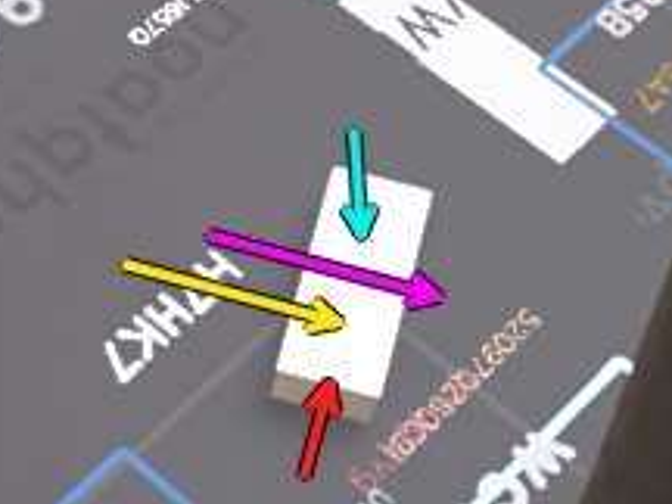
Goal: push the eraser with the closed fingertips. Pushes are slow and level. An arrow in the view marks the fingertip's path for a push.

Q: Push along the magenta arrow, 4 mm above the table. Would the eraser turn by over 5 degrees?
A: Yes
